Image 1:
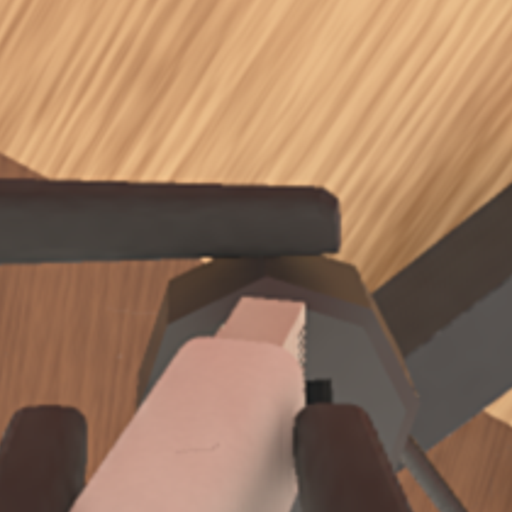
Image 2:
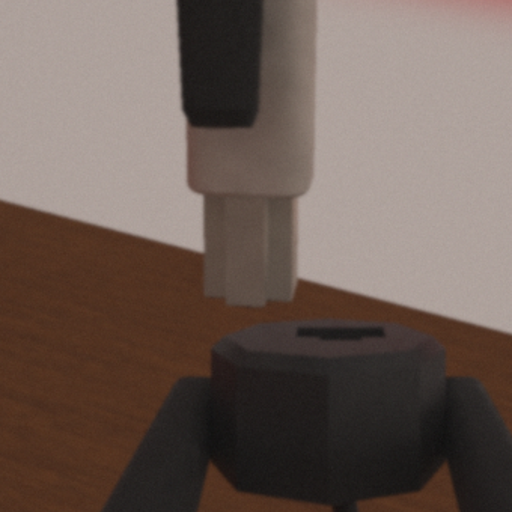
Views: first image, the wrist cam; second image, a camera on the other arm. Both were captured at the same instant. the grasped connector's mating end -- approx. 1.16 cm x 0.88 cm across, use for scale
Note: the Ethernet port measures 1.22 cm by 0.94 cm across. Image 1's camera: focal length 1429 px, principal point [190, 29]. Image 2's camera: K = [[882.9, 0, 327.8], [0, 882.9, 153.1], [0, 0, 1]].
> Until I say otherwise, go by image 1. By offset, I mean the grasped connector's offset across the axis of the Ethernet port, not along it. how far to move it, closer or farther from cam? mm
farther, 12 mm
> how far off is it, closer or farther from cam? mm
closer, 12 mm
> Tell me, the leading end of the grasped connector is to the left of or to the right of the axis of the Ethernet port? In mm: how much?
1 mm left
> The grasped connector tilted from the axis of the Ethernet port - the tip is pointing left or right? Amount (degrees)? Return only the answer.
15.9° right
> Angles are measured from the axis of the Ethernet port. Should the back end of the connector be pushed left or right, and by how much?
Right, 15.9°
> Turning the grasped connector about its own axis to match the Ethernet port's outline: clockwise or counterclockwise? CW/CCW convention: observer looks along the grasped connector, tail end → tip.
Counterclockwise
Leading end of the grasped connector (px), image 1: [274, 351]
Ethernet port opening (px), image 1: [302, 433]
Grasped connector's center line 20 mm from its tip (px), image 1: [227, 440]
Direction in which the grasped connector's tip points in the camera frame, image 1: [0.27, -0.19, 0.94]
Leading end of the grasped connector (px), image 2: [251, 290]
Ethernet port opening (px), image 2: [340, 332]
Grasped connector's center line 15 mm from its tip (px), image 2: [252, 184]
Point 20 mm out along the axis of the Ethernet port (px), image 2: [340, 187]
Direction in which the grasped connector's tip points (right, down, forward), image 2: [-0.02, 0.97, 0.25]
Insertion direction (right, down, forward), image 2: [0.00, 1.00, -0.02]
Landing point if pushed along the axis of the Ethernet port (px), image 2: [251, 335]
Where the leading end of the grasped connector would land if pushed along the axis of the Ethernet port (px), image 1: [270, 330]
